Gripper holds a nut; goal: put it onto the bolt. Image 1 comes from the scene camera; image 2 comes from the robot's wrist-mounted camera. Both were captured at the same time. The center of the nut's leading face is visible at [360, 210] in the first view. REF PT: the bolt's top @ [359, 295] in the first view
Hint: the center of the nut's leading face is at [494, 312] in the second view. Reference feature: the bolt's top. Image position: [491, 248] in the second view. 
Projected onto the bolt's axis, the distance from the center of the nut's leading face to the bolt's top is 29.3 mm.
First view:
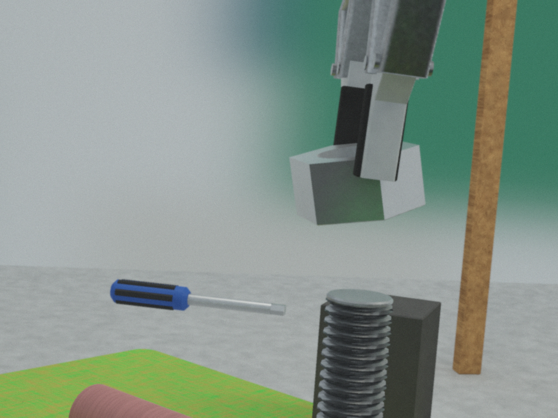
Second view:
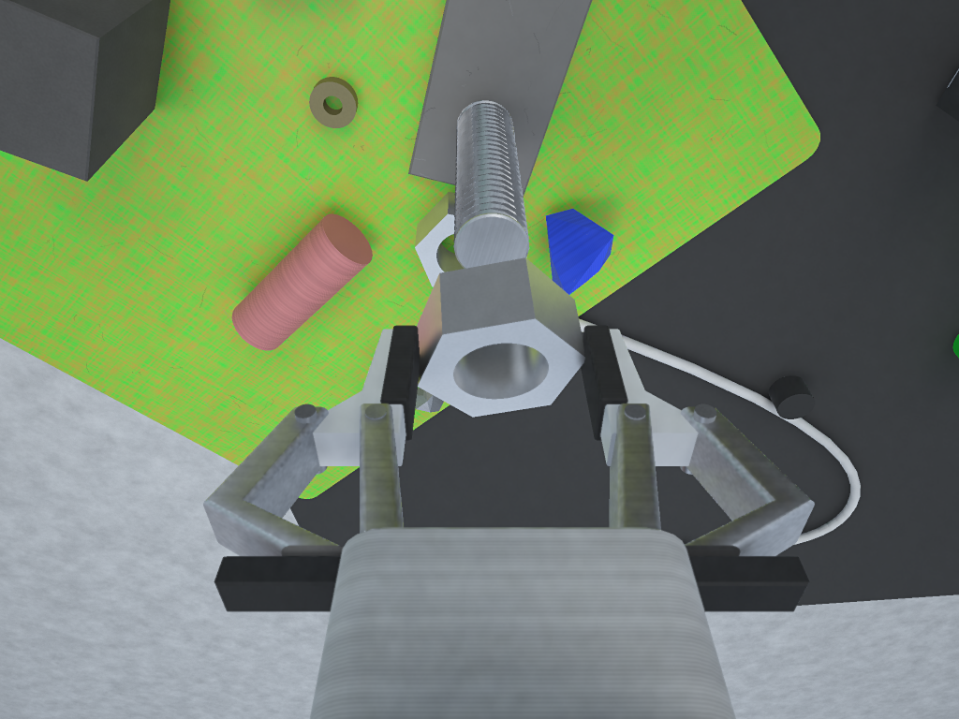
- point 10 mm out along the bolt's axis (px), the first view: [362, 266]
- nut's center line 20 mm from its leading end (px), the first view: [353, 152]
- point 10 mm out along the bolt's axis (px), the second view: [492, 266]
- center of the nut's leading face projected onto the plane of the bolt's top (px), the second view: [491, 254]
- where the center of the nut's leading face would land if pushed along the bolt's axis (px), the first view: [353, 295]

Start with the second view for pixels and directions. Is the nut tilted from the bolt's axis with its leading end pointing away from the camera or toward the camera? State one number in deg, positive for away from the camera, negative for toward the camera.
-12

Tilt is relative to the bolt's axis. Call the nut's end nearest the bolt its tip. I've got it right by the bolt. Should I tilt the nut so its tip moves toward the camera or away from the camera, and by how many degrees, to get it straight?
Tip away from the camera, 12°

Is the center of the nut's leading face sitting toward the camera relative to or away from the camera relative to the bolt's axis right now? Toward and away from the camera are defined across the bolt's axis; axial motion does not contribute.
away

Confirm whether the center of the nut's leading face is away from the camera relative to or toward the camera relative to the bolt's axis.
away

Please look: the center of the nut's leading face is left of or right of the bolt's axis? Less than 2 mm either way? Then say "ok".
ok
